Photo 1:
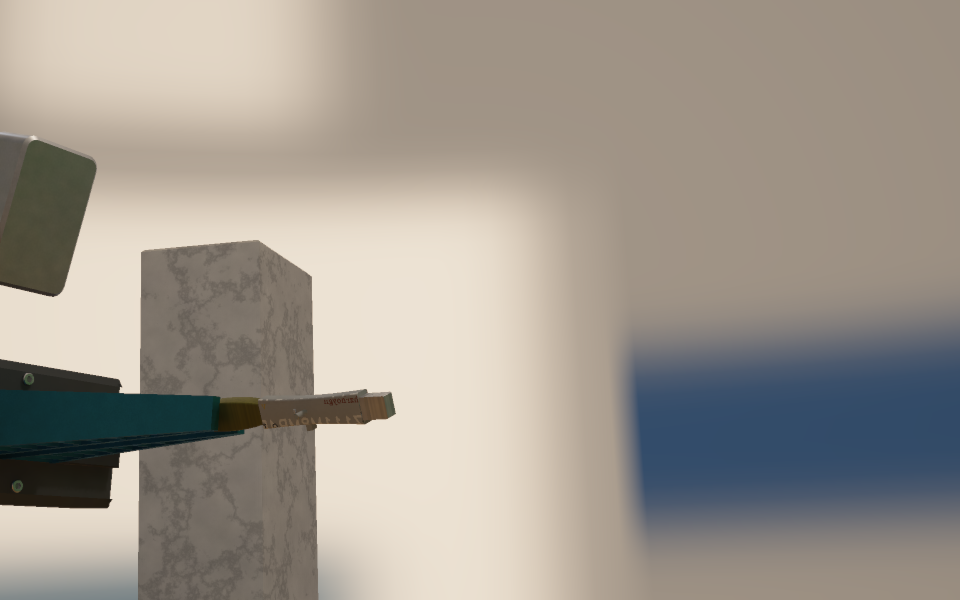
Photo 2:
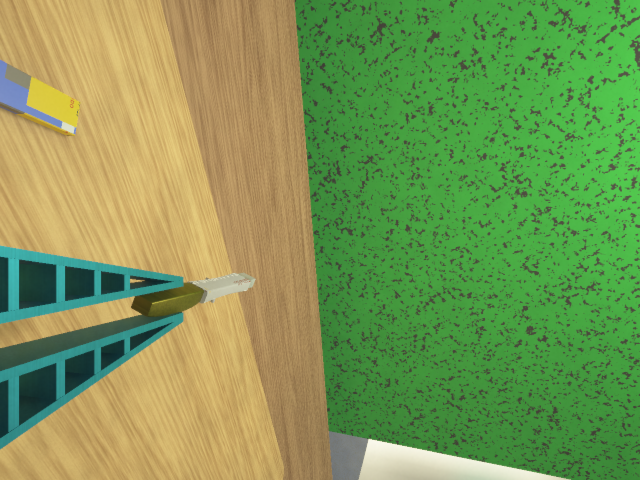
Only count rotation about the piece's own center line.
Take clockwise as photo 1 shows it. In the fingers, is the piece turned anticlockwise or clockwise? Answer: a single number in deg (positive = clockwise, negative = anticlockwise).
-24
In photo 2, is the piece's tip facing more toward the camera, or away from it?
Away
